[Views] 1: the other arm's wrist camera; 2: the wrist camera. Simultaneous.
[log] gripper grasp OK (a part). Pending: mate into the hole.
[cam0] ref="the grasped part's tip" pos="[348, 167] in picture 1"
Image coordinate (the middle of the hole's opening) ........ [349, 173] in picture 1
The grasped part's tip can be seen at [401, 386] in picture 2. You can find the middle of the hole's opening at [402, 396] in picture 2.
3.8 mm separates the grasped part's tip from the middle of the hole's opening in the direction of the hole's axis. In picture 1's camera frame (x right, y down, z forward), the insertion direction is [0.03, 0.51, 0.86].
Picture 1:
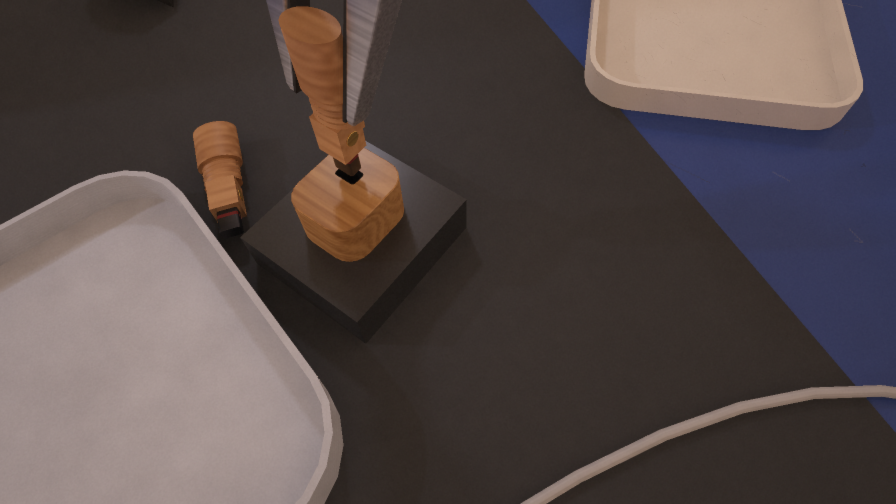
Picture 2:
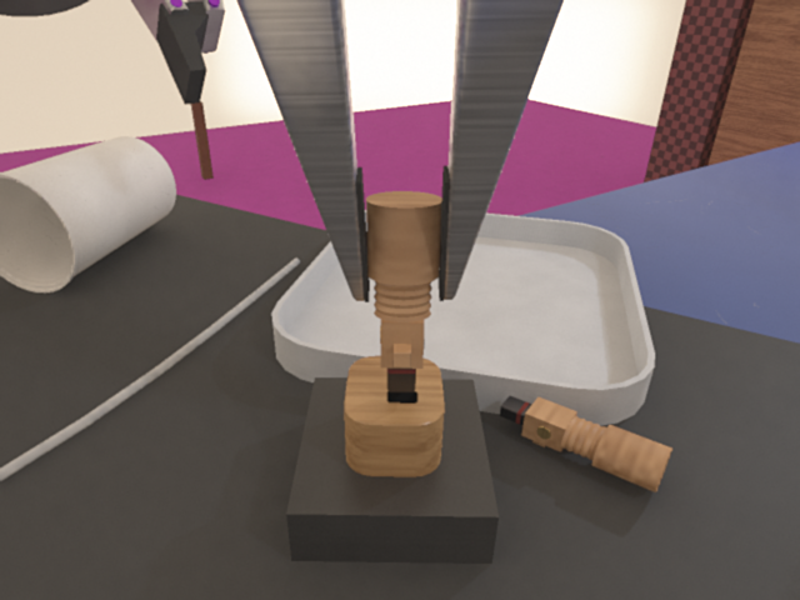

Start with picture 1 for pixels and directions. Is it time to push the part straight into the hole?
Yes. It's lined up and straight, so slide it straight in.
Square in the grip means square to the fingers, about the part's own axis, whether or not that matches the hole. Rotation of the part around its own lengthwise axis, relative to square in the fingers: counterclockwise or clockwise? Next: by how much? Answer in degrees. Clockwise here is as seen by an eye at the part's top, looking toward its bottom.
0 degrees
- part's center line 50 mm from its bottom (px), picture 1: [314, 43]
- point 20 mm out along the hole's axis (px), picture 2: [404, 338]
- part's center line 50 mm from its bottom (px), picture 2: [404, 222]
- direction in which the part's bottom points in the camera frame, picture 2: [-0.01, 0.87, 0.50]
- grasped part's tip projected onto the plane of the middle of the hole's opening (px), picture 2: [401, 397]
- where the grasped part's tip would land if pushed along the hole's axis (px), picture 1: [350, 174]
